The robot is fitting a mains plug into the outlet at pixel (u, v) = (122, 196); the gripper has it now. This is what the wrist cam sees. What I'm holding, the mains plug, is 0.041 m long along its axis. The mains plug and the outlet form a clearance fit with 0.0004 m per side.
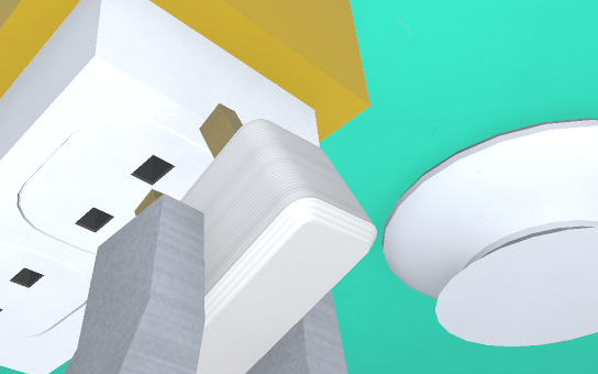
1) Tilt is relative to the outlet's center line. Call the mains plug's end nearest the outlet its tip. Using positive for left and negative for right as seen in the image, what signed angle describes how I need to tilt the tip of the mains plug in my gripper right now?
-16°
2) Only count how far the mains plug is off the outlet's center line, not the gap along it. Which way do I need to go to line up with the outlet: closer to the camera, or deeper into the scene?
Deeper into the scene.
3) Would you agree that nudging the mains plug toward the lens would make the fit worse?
Yes
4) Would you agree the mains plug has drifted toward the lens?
Yes
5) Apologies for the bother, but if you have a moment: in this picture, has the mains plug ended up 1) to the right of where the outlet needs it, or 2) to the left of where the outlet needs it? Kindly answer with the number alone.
1
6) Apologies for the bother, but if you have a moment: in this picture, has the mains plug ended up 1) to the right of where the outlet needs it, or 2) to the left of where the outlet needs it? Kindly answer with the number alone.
1
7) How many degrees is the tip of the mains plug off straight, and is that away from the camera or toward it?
11°, away from the camera
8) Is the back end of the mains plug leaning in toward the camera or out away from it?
toward
